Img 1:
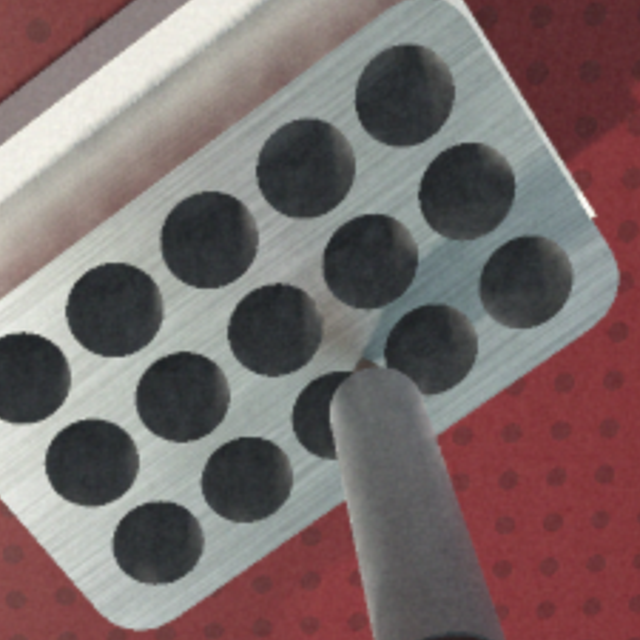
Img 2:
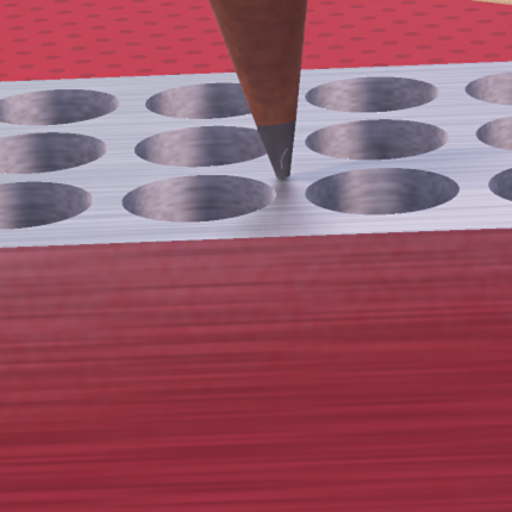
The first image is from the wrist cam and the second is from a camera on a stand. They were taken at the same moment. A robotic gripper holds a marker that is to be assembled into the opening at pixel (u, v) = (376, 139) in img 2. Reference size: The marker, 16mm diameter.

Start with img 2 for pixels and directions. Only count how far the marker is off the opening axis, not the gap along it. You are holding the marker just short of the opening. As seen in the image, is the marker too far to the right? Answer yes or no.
No

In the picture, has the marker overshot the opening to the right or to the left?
It has overshot to the left.

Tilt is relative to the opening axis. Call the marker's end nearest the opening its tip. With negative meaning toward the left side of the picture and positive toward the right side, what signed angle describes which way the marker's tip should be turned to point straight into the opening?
-5°

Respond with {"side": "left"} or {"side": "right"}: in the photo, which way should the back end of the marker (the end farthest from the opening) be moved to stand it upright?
{"side": "right"}

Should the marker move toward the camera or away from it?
away

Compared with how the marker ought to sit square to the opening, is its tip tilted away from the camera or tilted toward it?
Toward it
